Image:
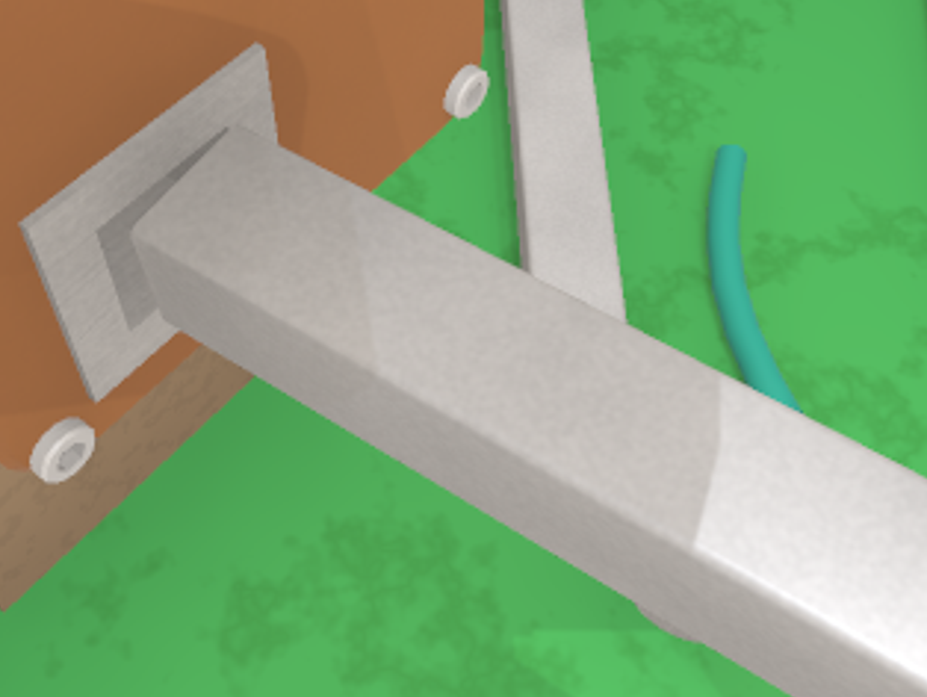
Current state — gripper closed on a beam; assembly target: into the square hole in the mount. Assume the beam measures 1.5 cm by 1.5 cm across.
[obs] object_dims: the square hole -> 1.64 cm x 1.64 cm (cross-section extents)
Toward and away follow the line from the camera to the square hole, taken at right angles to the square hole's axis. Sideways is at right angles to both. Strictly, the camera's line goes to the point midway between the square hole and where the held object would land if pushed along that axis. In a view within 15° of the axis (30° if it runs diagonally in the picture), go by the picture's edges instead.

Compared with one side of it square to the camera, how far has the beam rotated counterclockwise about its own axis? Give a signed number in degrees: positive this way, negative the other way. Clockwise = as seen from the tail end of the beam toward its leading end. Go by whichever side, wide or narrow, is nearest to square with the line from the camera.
-26

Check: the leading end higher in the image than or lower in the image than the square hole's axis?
Higher

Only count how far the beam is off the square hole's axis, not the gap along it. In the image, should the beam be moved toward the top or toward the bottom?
Bottom

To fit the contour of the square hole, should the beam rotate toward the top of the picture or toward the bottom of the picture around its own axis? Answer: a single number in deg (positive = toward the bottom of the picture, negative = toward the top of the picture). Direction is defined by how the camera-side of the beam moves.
-3

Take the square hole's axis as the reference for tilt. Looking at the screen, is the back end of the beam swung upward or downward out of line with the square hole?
upward

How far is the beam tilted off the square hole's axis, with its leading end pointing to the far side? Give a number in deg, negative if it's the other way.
-1

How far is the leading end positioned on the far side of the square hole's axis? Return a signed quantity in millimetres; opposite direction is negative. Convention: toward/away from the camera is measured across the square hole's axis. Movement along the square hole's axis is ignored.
-4.0
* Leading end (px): [201, 224]
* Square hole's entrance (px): [177, 231]
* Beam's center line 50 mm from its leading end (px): [680, 491]
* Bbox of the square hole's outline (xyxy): [95, 125, 247, 332]
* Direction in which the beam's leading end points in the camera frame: [-0.83, -0.42, 0.35]
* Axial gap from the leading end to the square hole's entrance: 4.2 mm
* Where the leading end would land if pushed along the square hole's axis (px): [170, 202]
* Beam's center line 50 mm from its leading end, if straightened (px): [649, 541]
